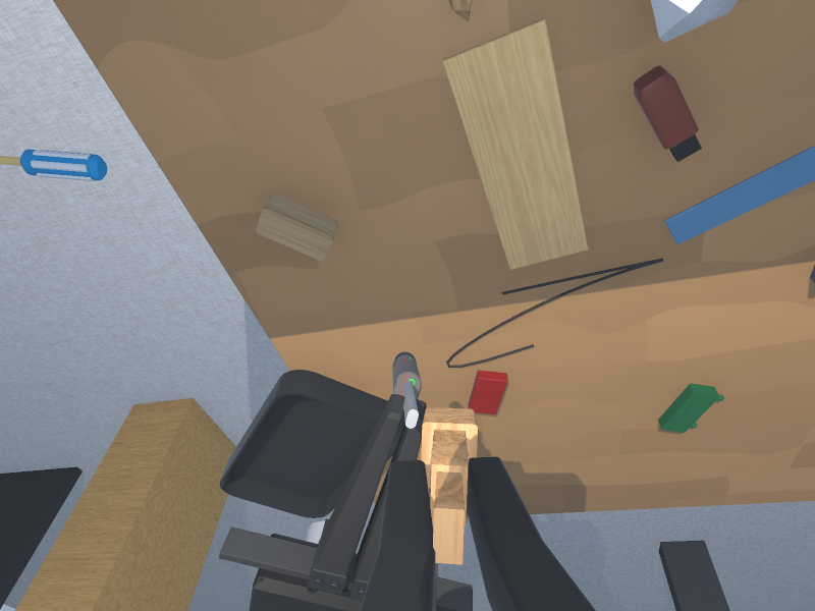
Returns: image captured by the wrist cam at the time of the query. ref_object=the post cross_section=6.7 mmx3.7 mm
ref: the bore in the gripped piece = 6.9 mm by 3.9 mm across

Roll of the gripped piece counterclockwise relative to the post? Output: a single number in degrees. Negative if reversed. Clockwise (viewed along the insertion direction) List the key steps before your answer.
Across its leading end, its midline runs from [424, 435] to [473, 438]
Matched to the post, that would run from [425, 429] to [472, 443]
So it's rolled about 14° counterclockwise
So: 14
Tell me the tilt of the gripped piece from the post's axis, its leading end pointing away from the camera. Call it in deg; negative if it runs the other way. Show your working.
If it were straight, the gripped piece would be seen about 20° from end-on
It's seen about 17° from end-on
Its rear end leans 20 - 17 = 3° toward the camera, so its leading end points away from the camera
So: 3
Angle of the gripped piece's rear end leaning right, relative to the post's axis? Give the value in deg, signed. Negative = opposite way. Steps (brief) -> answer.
Leading end at [449, 436]
50 mm back along its center line: [448, 508]
If it were straight, that would be at [477, 517]
The difference has a component of 26.4 px left
At about 4.88 px/mm, that's 26.4 / 4.88 = 5.4 mm
Its rear end leans asin(5.4 / 50) = 6° that way, so its leading end points right
So: -6
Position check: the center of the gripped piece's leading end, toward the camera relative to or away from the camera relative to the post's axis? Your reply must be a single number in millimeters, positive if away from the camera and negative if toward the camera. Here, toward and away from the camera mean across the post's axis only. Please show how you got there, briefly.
Leading end at [449, 436], post at [412, 418]
Gap along the axis ≈ 17.0 mm
Pushed straight on, it lands at [443, 420]
Its miss has a component of 9.2 px away from the camera
Scale that way ≈ 2.87 px/mm
Offset = 9.2 / 2.87 = 3.2 mm
So: 3.2
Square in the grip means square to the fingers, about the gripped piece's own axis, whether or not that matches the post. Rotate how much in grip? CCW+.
+4°
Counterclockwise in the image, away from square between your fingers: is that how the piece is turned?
No
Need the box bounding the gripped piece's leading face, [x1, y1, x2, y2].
[423, 406, 474, 467]
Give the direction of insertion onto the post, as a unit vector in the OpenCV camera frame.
[-0.03, -0.08, 1.00]
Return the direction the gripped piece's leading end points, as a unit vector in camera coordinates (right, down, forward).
[0.09, -0.04, 1.00]
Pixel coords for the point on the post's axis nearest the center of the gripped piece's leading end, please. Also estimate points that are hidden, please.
[414, 435]
